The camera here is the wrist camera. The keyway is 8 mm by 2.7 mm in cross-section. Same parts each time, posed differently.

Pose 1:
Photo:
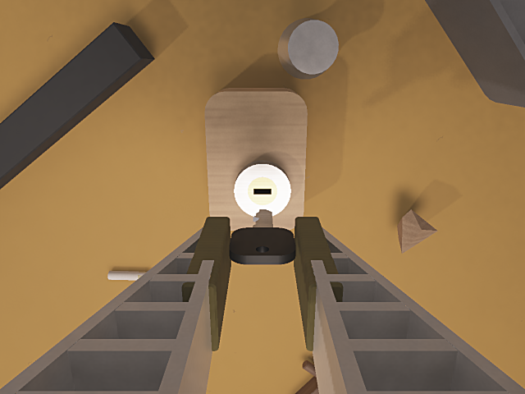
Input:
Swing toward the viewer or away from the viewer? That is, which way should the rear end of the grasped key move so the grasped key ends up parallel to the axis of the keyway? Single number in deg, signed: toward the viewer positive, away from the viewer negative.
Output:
0.0
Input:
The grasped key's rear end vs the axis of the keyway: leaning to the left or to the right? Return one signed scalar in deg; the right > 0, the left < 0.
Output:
0.0
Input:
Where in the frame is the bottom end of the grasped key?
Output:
(262, 211)
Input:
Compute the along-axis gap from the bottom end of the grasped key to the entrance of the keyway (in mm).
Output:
24

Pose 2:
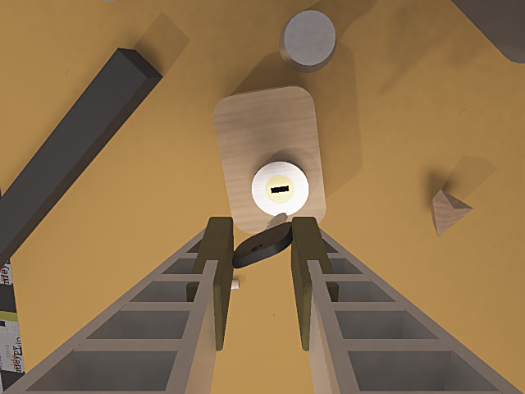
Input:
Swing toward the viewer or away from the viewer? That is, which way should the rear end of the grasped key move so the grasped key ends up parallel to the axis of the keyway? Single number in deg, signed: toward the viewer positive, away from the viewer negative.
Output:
-1.8
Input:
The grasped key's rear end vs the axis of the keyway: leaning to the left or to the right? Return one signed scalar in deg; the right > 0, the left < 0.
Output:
-8.6
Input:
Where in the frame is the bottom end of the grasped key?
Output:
(279, 215)
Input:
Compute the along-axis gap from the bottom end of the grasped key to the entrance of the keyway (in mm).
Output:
24

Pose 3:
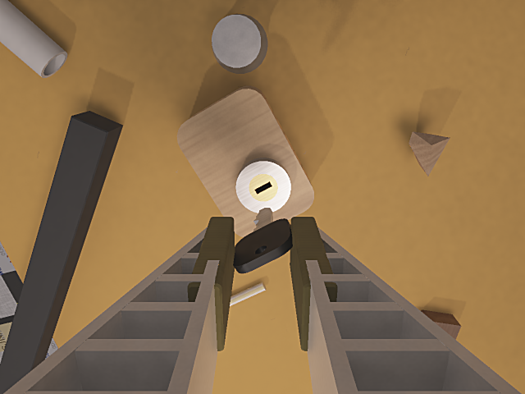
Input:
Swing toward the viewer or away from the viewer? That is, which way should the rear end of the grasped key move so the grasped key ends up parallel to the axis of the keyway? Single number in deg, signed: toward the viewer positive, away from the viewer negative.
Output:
0.2
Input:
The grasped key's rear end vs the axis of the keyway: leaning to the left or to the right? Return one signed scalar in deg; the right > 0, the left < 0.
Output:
-0.1
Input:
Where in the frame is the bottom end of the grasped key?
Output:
(262, 211)
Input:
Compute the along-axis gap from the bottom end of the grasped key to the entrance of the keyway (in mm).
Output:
29
